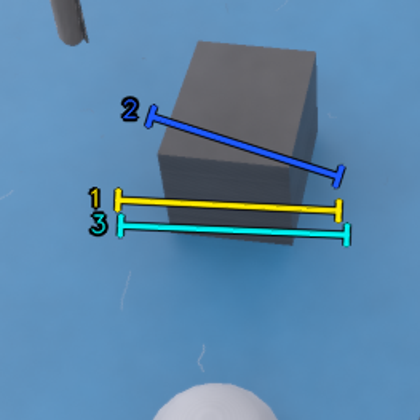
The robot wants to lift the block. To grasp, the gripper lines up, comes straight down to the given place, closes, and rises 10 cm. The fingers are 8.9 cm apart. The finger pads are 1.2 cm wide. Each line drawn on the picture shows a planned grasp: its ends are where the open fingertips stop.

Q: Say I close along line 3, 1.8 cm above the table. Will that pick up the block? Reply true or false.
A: false
